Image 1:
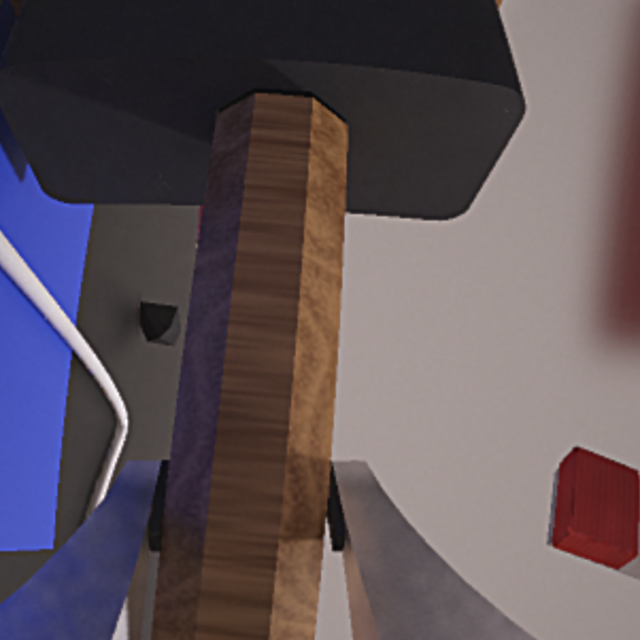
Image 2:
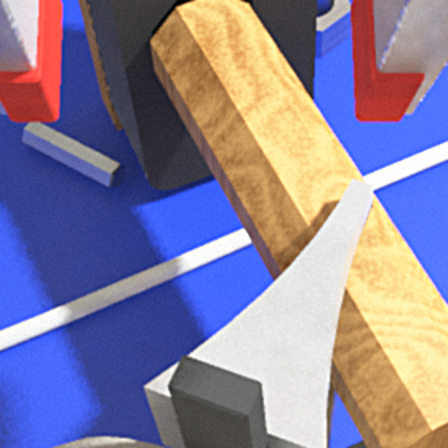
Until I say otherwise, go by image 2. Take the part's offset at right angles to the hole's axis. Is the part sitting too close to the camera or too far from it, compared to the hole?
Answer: Too close
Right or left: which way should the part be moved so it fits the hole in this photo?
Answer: right
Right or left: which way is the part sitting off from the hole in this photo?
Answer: left
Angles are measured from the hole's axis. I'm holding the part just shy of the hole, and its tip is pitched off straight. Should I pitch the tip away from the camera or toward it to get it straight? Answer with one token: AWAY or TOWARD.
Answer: AWAY
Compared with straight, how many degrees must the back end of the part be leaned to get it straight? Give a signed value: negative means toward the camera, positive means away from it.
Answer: -3°
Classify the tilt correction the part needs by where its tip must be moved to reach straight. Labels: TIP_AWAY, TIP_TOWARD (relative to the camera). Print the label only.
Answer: TIP_AWAY
